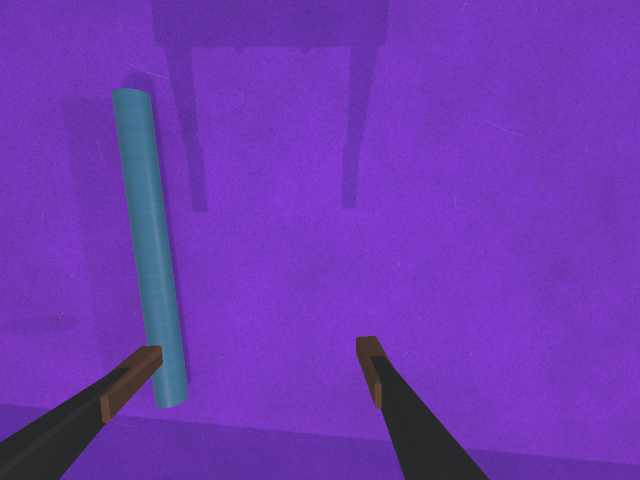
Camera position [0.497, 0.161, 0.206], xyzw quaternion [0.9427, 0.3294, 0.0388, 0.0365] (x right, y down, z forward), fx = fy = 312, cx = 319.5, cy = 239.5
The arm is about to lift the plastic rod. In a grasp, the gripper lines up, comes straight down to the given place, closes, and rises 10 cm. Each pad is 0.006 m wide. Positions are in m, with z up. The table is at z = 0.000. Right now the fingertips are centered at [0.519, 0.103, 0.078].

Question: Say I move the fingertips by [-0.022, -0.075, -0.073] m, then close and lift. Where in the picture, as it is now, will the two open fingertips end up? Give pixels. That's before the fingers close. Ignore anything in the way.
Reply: [116, 371] and [241, 365]

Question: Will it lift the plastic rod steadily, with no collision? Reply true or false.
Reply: true

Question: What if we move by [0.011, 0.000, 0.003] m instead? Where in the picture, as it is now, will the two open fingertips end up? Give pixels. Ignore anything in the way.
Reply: [182, 374] and [377, 364]

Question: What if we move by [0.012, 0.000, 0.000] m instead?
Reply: [186, 371] and [377, 362]

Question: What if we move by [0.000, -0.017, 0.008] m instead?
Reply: [127, 397] and [331, 387]

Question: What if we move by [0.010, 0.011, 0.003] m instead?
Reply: [196, 352] and [392, 343]
